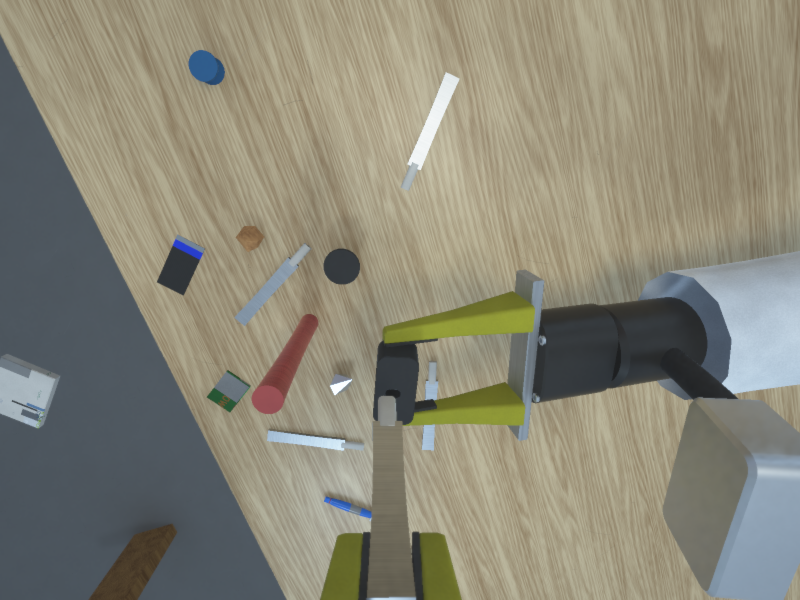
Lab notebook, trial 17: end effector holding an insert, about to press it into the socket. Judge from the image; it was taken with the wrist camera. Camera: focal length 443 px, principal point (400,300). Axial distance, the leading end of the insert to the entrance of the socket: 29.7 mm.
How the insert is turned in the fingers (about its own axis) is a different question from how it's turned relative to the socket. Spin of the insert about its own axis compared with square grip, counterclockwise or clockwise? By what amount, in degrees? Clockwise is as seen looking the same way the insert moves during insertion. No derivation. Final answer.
1° clockwise
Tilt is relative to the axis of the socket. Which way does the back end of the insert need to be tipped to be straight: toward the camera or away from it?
The back end needs to be tipped away from the camera.
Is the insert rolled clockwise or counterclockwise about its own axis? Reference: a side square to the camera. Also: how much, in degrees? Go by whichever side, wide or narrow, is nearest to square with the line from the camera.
2° clockwise
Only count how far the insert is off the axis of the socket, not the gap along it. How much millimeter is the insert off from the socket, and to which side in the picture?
3 mm to the left
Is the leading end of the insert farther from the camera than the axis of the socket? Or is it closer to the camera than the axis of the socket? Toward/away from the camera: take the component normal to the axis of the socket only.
closer
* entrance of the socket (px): (392,394)
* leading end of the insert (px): (386,400)
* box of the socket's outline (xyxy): [385, 389, 400, 398]
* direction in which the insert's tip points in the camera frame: [-0.04, -0.31, 0.95]
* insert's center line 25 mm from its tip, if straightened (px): (386,439)
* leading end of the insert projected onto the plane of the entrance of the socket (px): (387,364)
